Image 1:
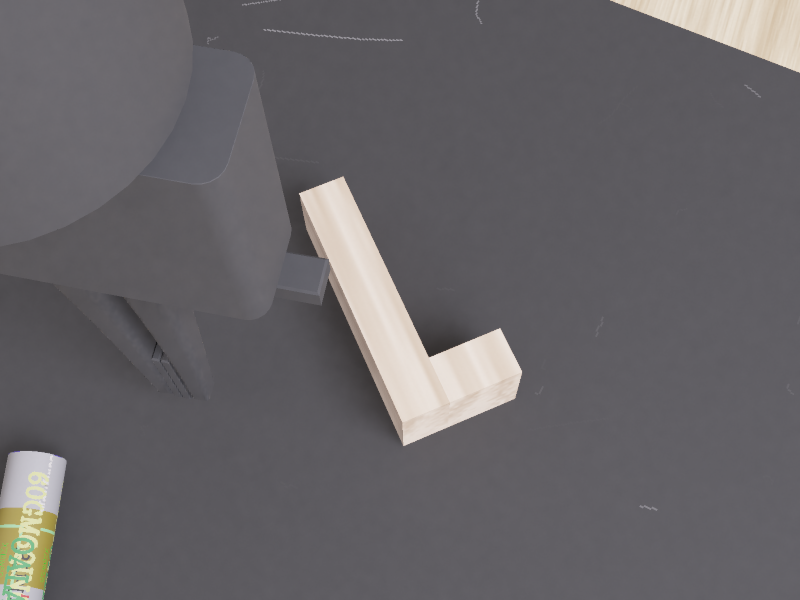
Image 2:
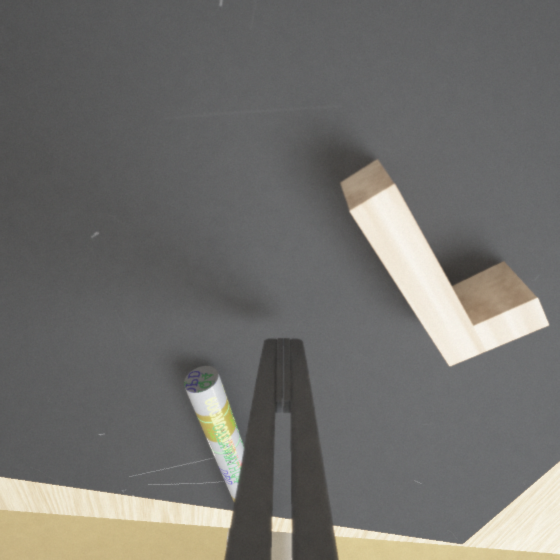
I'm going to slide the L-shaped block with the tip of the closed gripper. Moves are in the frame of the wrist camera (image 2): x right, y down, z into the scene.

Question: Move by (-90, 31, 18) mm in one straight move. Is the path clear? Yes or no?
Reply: Yes

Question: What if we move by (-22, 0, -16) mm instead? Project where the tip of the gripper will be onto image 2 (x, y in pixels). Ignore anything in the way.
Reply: (223, 350)

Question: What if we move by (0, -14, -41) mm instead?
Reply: (284, 319)

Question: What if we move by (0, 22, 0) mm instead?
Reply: (283, 397)

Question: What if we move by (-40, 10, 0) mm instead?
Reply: (183, 369)

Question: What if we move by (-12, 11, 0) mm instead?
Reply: (253, 371)
